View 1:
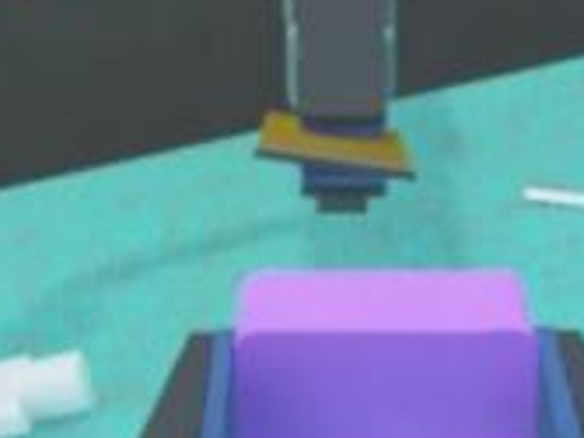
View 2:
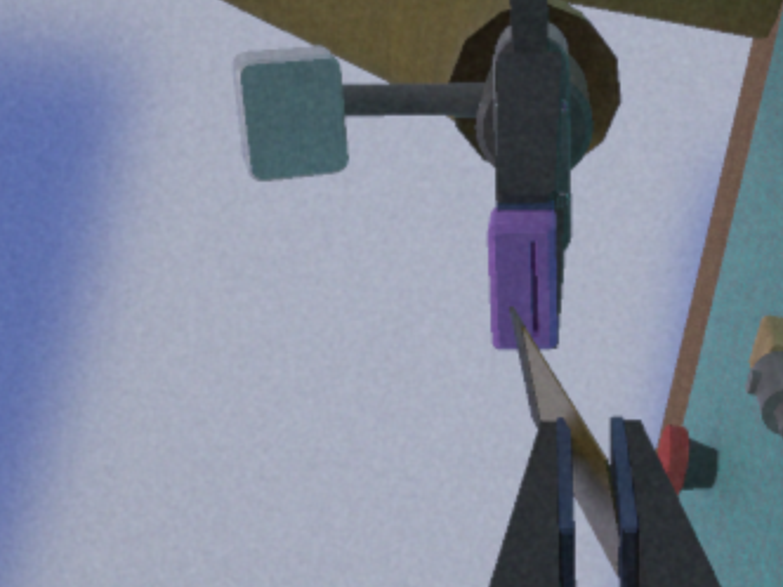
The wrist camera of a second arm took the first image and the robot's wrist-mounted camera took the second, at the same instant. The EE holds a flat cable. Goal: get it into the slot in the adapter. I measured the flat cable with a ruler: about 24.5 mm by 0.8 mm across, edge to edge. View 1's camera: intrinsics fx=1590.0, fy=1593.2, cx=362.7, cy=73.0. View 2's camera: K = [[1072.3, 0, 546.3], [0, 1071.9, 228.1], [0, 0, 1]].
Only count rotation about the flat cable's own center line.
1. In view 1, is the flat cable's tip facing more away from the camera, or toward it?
Toward
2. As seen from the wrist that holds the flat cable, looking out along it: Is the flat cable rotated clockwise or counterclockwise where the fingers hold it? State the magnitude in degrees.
9° counterclockwise
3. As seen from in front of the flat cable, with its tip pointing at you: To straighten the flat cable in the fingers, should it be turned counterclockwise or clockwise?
Counterclockwise
